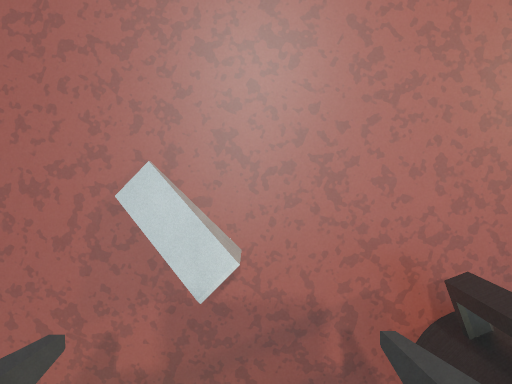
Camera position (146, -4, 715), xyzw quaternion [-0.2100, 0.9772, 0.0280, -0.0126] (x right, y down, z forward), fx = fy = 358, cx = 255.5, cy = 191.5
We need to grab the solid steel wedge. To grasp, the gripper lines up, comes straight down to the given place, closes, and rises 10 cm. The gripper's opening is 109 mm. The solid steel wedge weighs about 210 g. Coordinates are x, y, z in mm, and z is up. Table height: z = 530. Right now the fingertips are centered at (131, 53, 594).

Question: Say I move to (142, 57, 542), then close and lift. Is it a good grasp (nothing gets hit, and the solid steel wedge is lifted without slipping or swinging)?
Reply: No.

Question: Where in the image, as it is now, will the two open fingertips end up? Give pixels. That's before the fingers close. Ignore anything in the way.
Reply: (95, 290) and (318, 288)

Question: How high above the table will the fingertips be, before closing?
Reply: 12 mm
